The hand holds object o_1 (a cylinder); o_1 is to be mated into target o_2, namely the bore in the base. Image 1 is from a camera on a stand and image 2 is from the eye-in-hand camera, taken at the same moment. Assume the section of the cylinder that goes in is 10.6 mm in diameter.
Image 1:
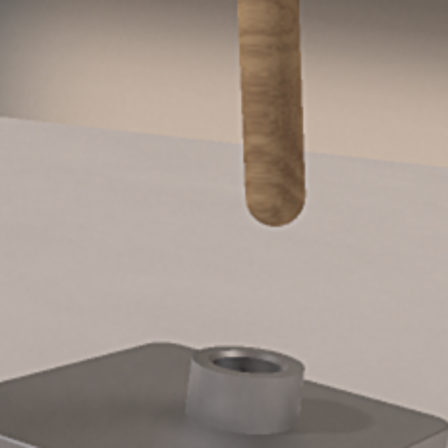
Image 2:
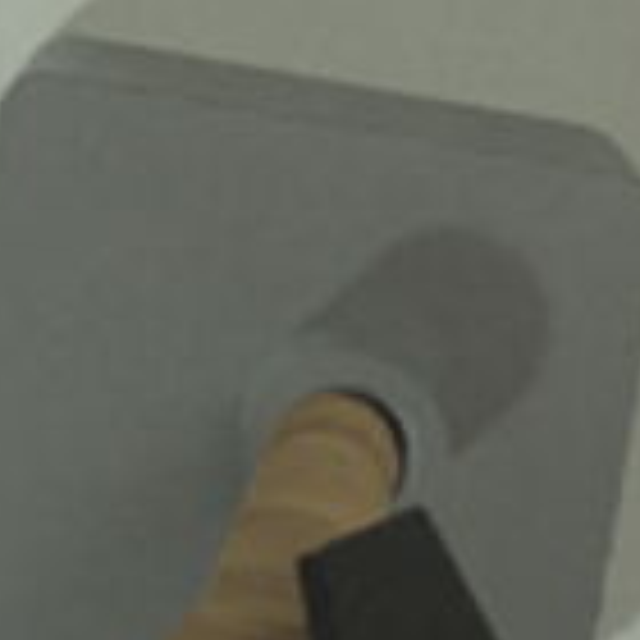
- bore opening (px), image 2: [345, 457]
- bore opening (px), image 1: [248, 361]
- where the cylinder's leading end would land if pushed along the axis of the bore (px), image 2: [330, 359]
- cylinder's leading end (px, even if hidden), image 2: [338, 438]
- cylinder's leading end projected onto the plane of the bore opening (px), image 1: [261, 349]
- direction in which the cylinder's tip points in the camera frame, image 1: [0.03, 0.99, 0.12]
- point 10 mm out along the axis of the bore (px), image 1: [255, 304]

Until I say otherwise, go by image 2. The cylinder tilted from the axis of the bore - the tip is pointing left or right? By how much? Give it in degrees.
9° right

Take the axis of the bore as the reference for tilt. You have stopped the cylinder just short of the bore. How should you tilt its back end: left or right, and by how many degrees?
Right, 9°
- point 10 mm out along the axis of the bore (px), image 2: [349, 495]
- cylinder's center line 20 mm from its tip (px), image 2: [307, 539]

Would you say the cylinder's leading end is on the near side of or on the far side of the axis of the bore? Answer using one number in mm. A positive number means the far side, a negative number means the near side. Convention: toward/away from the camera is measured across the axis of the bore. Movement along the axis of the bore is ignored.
-9.2

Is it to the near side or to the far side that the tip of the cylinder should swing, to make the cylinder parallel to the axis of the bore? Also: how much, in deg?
2° to the far side

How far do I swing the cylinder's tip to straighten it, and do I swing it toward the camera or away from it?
2°, away from the camera
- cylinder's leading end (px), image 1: [276, 225]
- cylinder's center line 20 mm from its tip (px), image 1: [272, 111]
